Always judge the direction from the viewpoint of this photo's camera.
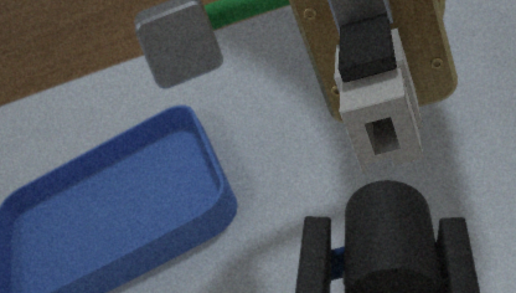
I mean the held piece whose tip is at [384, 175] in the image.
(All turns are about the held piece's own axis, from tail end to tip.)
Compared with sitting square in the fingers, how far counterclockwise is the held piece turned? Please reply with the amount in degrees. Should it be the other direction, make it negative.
+21

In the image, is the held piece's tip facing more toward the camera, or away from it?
away

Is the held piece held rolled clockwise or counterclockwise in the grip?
counterclockwise
